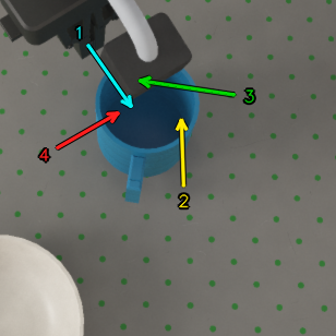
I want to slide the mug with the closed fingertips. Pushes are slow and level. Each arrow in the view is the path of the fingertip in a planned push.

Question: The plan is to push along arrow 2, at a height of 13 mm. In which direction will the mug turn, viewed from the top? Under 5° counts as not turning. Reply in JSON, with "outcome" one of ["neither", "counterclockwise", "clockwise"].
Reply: {"outcome": "counterclockwise"}
